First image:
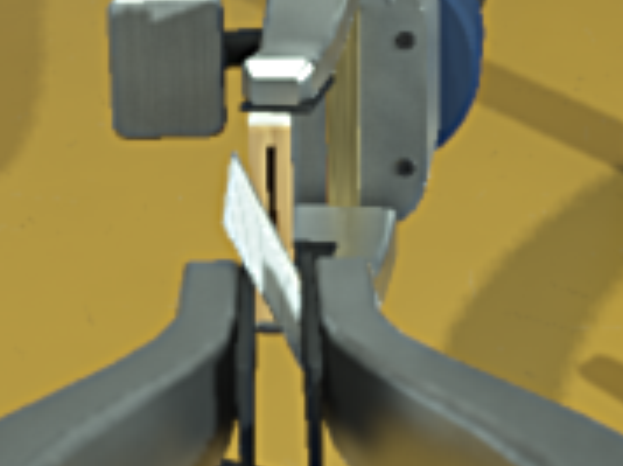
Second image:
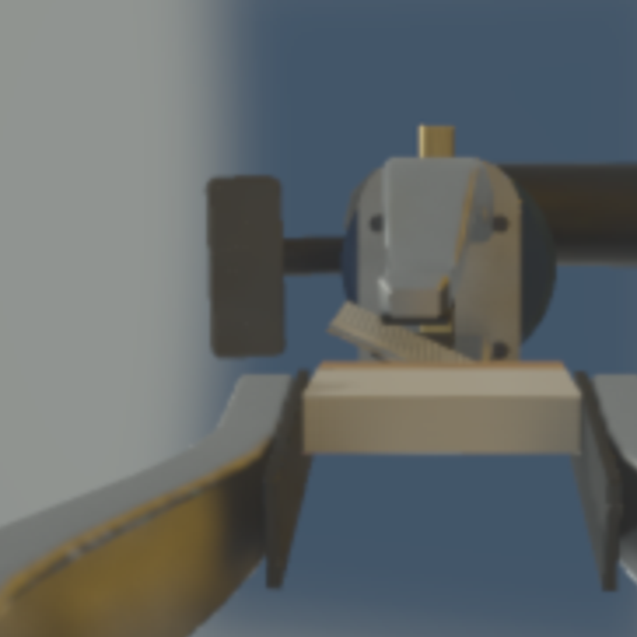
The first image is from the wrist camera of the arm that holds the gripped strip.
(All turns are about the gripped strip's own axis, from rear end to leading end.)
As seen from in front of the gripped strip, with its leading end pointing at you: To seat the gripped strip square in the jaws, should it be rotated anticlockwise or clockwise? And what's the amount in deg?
25.2° anticlockwise
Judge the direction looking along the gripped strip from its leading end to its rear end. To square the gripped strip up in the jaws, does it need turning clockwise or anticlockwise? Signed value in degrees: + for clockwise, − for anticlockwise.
-25.2
